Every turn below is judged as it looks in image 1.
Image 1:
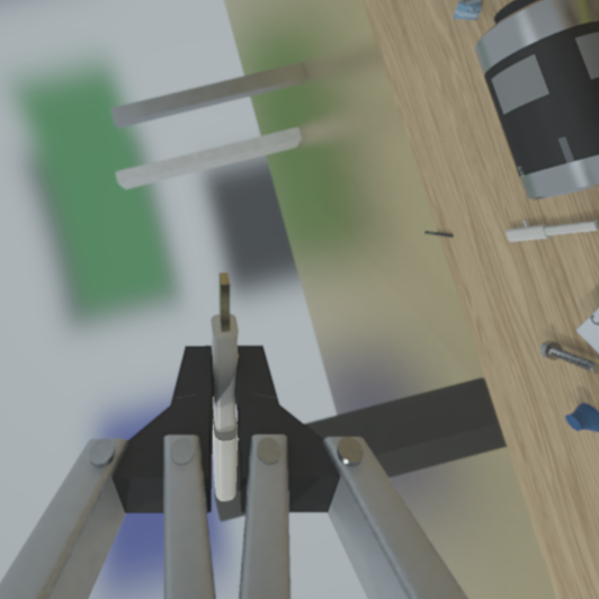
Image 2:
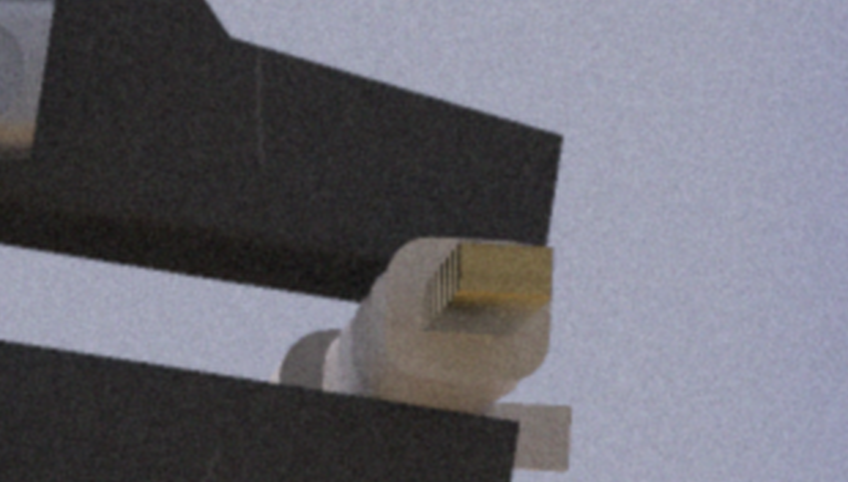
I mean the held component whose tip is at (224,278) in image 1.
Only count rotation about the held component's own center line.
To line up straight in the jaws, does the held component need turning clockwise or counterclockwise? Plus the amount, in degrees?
6.0 degrees clockwise

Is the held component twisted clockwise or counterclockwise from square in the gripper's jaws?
Counterclockwise

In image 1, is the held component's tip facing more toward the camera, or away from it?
Toward
